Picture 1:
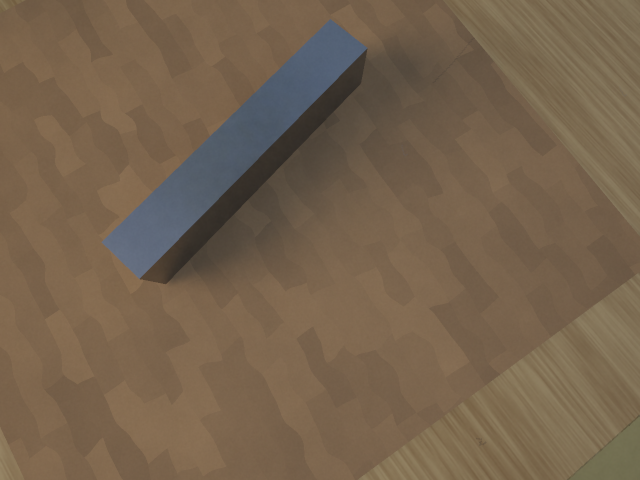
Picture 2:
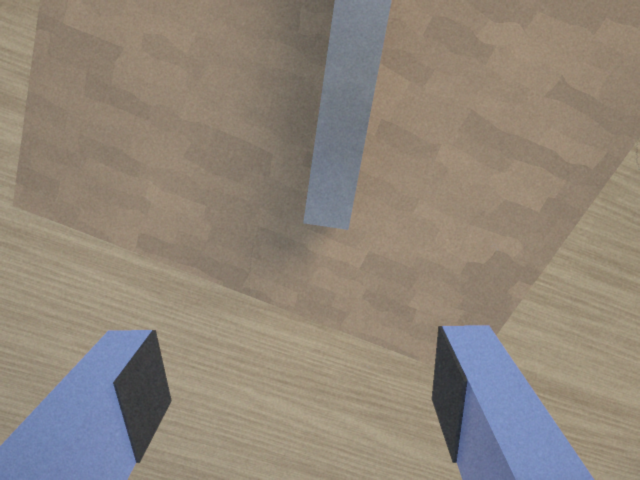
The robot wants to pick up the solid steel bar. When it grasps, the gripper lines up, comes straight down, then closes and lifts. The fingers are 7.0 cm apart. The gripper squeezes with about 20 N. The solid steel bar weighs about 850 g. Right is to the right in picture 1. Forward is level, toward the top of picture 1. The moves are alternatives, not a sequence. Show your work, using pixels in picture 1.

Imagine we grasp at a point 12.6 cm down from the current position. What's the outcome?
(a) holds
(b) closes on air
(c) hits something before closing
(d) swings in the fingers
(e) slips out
Open fingertips: (299, 28) and (413, 90)
Their height above the table: 1.6 cm
Way in: clear.
The fingers overlap it by 1.3 cm from their tips.
Width at the pads: 2.6 cm
Once gripped, the pads press on it about 5° from head-on.
Weight: about 850 g
Center of mass: (247, 152), 7.2 cm horizontally from the middle of where it's gripped
That's more twist than the pads can resist.
Answer: d

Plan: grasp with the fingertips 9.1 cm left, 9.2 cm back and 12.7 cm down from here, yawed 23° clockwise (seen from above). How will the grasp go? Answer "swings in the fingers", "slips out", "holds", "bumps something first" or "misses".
Open fingertips: (133, 172) and (209, 287)
Their height above the table: 1.5 cm
Way in: clear.
The fingers overlap it by 1.4 cm from their tips.
Width at the pads: 2.9 cm
Once gripped, the pads press on it about 10° from head-on.
Weight: about 850 g
Center of mass: (247, 152), 5.3 cm horizontally from the middle of where it's gripped
That's more twist than the pads can resist.
Answer: swings in the fingers

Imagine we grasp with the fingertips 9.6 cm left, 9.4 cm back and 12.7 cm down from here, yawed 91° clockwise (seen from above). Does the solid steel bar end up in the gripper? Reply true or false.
Open fingertips: (114, 294) and (203, 175)
Their height above the table: 1.5 cm
Way in: a finger hits the solid steel bar at (201, 167).
Answer: false
